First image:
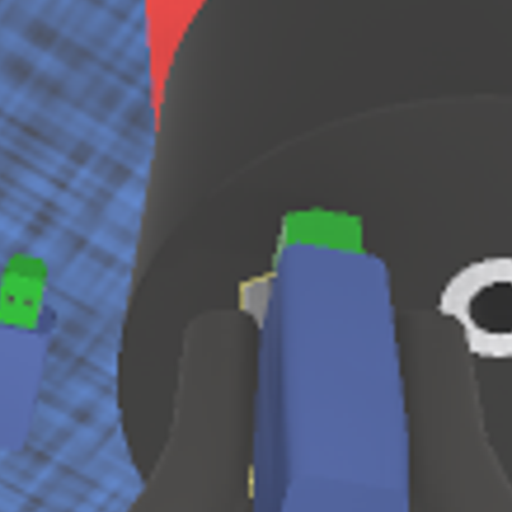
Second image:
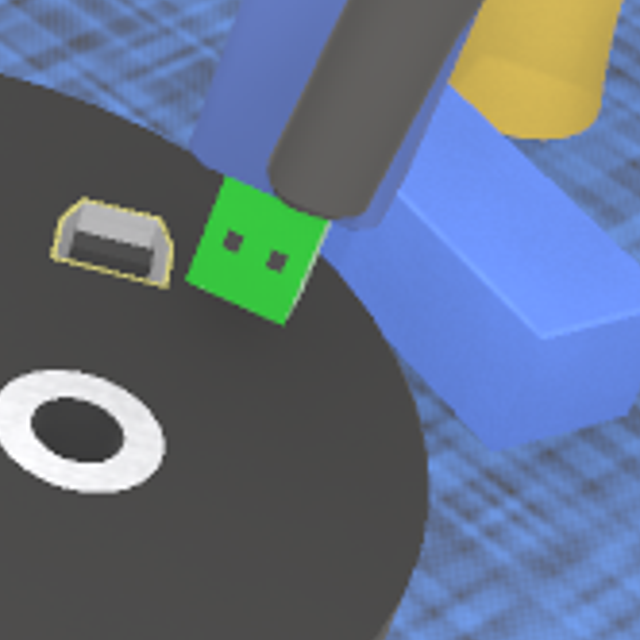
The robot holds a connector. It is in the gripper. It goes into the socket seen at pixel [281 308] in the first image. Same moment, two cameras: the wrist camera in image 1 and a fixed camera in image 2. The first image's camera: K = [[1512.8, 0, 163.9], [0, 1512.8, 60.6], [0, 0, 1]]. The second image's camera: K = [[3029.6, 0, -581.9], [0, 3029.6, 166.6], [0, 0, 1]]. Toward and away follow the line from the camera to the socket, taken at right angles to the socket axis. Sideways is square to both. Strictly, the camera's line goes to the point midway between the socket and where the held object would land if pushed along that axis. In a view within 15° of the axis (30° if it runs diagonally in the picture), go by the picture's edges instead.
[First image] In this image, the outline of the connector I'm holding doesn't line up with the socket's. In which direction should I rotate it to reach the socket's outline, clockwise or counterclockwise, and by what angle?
Counterclockwise, 14°.
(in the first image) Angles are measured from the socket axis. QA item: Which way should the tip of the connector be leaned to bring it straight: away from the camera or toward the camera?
The tip should be leaned 2° toward the camera.
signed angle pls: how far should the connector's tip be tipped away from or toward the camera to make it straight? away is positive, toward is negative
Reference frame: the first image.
-2°
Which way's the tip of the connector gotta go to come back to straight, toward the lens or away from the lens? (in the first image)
Toward
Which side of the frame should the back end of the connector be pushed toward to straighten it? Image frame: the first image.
Left
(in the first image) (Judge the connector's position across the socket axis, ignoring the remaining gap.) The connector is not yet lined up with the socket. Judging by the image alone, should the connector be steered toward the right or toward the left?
Toward the left
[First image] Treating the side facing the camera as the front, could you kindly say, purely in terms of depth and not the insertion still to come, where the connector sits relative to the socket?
In front of it
